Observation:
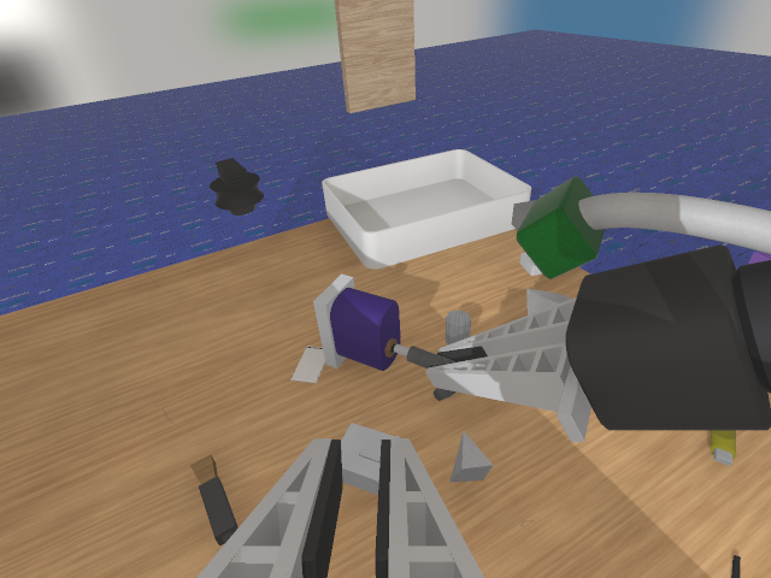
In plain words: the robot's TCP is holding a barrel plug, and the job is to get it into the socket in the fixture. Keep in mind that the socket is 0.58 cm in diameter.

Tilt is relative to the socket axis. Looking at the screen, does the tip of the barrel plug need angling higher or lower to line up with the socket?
Lower
